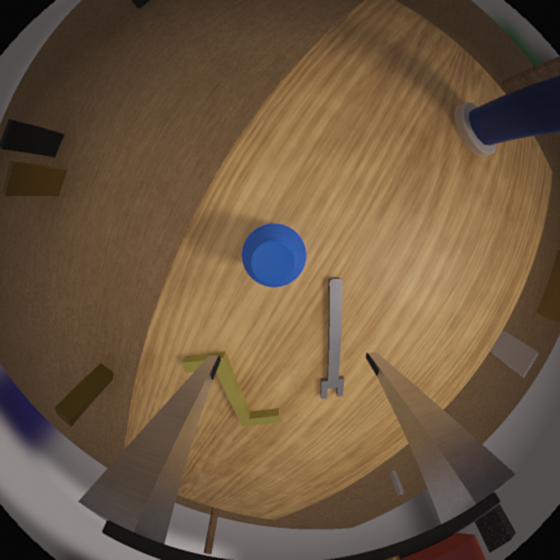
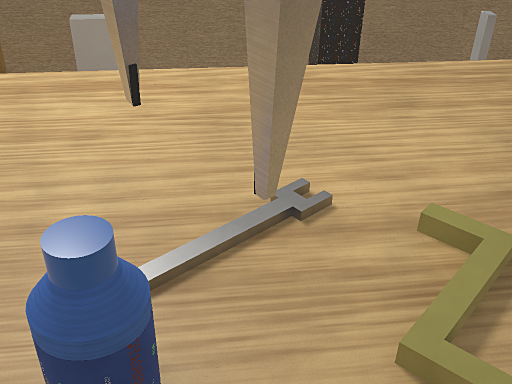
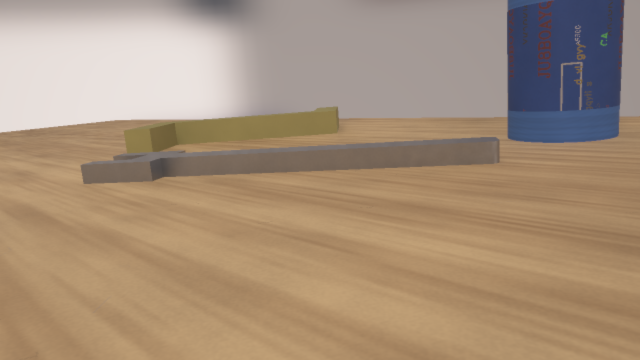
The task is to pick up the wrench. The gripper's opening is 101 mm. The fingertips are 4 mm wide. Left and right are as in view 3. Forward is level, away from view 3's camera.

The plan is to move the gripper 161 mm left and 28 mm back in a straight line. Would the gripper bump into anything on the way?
No
